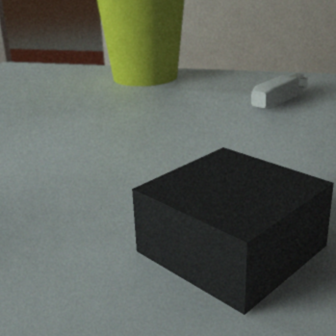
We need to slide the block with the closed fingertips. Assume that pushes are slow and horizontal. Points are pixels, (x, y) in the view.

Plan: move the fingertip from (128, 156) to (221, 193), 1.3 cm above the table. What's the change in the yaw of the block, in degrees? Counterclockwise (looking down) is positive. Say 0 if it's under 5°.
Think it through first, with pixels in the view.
In the view, it goes mostly right.
The center of mass is at (232, 218).
The push's line passes above the center of mass.
Pushing right, above the center of mass, turns it clockwise.
Answer: -7
